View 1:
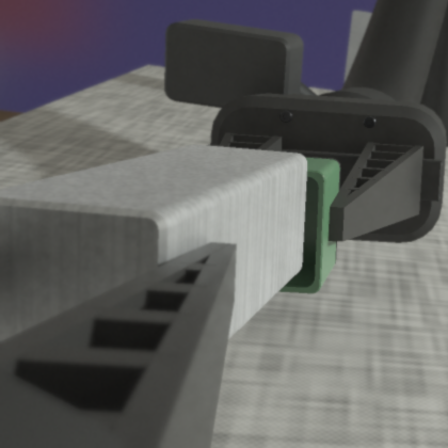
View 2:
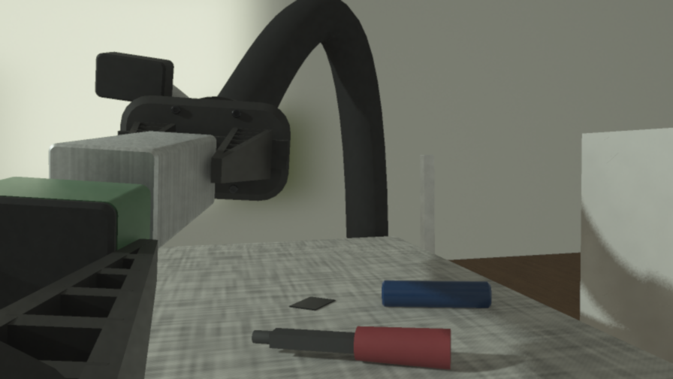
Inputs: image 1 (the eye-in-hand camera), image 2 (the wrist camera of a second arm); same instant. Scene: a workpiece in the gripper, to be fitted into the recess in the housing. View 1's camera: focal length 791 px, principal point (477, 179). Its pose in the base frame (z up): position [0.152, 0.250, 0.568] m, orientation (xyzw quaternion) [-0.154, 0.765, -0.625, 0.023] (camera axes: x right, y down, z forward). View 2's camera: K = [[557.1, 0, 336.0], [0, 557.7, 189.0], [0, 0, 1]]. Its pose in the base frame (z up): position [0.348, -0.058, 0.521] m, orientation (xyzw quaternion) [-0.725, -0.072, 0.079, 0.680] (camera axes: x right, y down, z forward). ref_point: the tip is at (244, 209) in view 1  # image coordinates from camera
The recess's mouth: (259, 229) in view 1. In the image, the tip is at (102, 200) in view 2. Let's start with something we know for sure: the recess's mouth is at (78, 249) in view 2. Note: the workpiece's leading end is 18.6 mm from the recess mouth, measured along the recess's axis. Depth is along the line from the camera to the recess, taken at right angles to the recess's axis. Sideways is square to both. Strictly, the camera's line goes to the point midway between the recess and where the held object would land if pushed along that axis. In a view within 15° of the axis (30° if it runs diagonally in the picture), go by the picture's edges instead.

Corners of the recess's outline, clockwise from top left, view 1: (203, 169), (319, 177), (314, 288), (201, 281)
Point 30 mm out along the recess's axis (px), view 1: (228, 256)
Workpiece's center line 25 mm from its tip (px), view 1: (207, 228)
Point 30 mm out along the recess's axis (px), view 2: (116, 224)
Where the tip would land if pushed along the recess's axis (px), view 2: (76, 212)
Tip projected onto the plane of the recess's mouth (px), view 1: (262, 196)
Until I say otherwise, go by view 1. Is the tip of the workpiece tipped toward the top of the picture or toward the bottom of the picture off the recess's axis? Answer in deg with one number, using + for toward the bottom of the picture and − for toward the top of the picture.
1
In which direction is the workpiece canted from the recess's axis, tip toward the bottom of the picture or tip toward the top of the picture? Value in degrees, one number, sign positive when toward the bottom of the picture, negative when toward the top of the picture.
1
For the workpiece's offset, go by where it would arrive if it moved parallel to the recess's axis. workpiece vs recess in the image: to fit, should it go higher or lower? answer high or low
low
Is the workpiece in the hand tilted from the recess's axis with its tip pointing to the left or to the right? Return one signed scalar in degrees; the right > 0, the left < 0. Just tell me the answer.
3
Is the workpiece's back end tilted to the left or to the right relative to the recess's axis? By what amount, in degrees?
Left, 3 degrees
